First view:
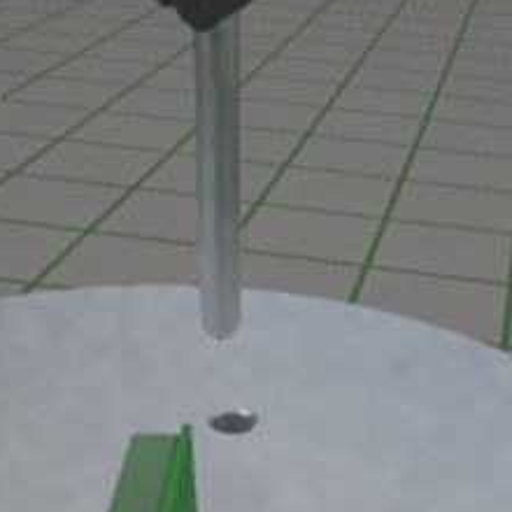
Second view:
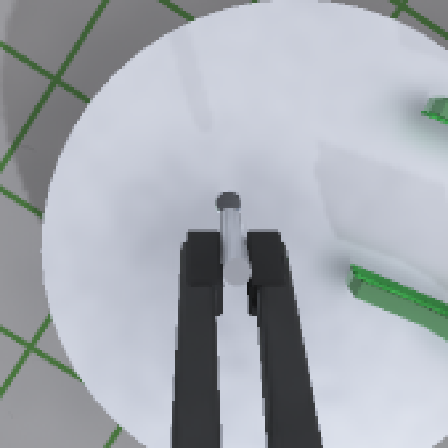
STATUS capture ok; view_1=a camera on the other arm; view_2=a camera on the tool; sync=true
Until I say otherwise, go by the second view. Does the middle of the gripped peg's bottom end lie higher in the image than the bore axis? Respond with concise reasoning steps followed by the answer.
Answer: Tip at [229, 216], bore at [228, 203]
Gap along the axis ≈ 10.9 mm
Pushed straight in, it lands at [227, 210]
Its miss has a component of 7.1 px toward the bottom of the picture
Scale that way ≈ 4.4 px/mm
Offset = 7.1 / 4.4 = 1.6 mm
=> No
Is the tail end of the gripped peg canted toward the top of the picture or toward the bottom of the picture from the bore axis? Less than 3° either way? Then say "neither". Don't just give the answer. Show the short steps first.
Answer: Tip at [229, 216]
50 mm back along its center line: [235, 258]
If it were straight, that would be at [241, 252]
The difference has a component of 5.8 px toward the bottom of the picture
At about 5.99 px/mm, that's 5.8 / 5.99 = 1.0 mm
Its tail end leans asin(1.0 / 50) = 1° that way, so its tip points toward the top of the picture
=> neither
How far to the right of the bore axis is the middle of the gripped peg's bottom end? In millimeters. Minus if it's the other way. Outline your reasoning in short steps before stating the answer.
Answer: Tip at [229, 216], bore at [228, 203]
Gap along the axis ≈ 10.9 mm
Pushed straight in, it lands at [227, 210]
Its miss has a component of 0.1 px left
Scale that way ≈ 4.45 px/mm
Offset = 0.1 / 4.45 = 0.0 mm
=> 0.0
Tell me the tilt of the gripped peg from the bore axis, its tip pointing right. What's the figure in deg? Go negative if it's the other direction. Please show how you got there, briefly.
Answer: Tip at [229, 216]
50 mm back along its center line: [235, 258]
If it were straight, that would be at [241, 252]
The difference has a component of 5.9 px left
At about 6.11 px/mm, that's 5.9 / 6.11 = 1.0 mm
Its tail end leans asin(1.0 / 50) = 1° that way, so its tip points right
=> 1
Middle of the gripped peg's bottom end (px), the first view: [220, 337]
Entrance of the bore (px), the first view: [232, 421]
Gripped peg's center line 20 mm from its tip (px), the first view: [218, 156]
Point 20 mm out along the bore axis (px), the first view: [236, 258]
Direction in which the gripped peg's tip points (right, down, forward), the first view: [-0.04, 0.84, 0.54]
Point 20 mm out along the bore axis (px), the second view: [231, 214]
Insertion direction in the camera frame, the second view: [0.01, -0.13, 0.99]
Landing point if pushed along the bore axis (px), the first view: [219, 422]
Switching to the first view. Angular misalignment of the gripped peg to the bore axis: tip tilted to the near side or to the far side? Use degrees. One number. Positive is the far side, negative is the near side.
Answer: -1
